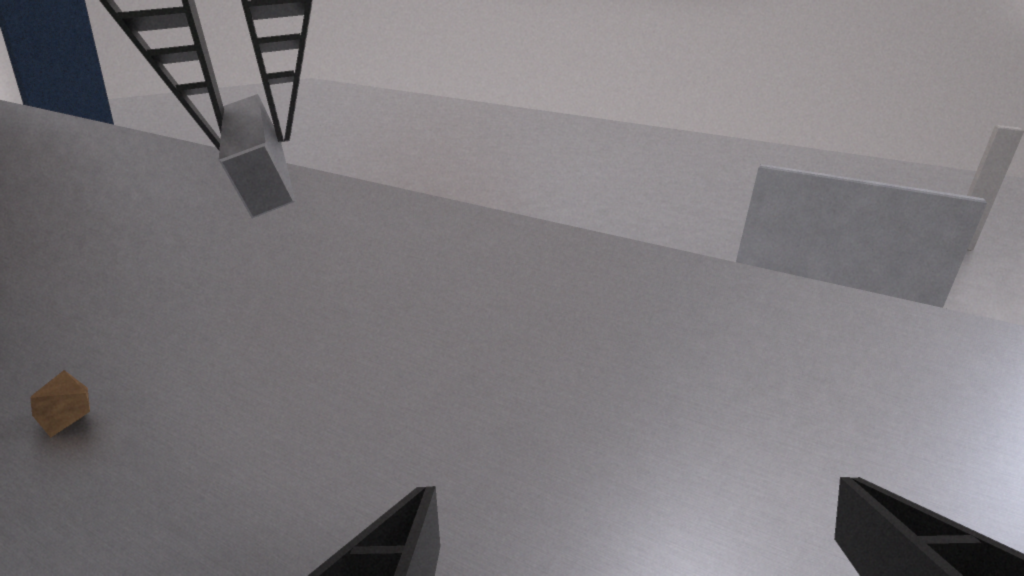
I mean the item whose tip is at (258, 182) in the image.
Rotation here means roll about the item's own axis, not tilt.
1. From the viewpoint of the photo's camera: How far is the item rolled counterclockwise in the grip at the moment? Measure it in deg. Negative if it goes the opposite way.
11
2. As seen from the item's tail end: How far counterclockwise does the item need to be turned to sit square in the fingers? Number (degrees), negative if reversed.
11
